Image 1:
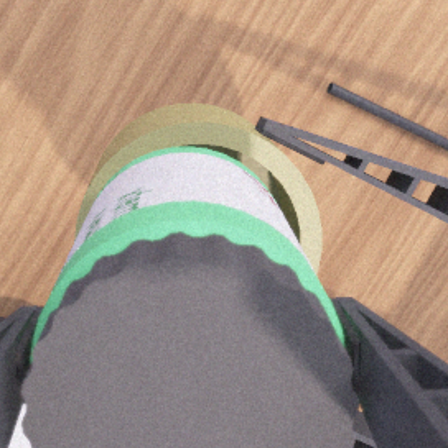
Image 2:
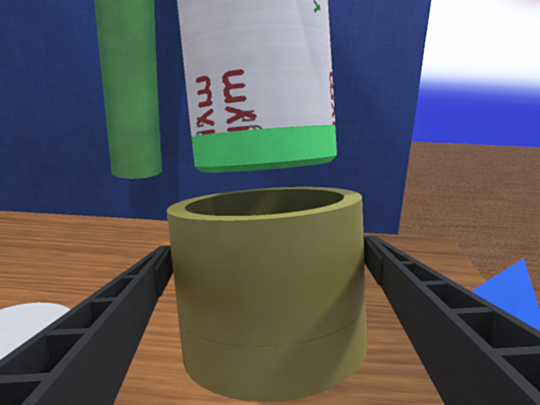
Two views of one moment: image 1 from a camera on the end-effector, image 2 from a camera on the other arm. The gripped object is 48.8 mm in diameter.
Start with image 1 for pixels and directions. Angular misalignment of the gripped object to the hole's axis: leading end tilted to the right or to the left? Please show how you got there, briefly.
Leading end at (184,243)
50 mm back along its center line: (186,314)
If it were straight, that would be at (194,313)
The difference has a component of 7.4 px to the left
At about 5.38 px/mm, that's 7.4 / 5.38 = 1.4 mm
Its back end leans asin(1.4 / 50) = 2° that way, so its leading end points to the right
Answer: Right
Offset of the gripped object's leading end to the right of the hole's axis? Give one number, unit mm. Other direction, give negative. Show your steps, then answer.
Leading end at (184,243), hole at (198,245)
Gap along the axis ≈ 11.2 mm
Pushed straight in, it lands at (183,232)
Its miss has a component of 13.3 px to the left
Scale that way ≈ 3.85 px/mm
Offset = 13.3 / 3.85 = 3.5 mm
Answer: -3.5
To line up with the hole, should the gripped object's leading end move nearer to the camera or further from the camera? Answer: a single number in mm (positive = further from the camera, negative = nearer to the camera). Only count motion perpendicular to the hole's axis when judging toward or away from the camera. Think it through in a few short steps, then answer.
Image 1: leading end at (184,243), hole at (198,245)
Image 2: leading end at (266,165), hole at (264,200)
Let g be the gap along the axis, d the offset away from image 1's camera, and s the offset to the right in image 1
s ≈ -3.4 mm
In image 1 it looks -1.2 mm out along the axis: 0.27 g + 0.96 d + 0.03 s = -1.2
In image 2 it looks 11.8 mm out along the axis: 0.99 g - 0.09 d - 0.12 s = 11.8
Solving: g = 11.1 mm, d = -4.3 mm
Answer: 4.3
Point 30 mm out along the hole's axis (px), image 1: (205,280)
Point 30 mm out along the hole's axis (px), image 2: (258,109)
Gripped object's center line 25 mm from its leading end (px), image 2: (260,92)
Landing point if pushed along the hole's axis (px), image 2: (268,197)
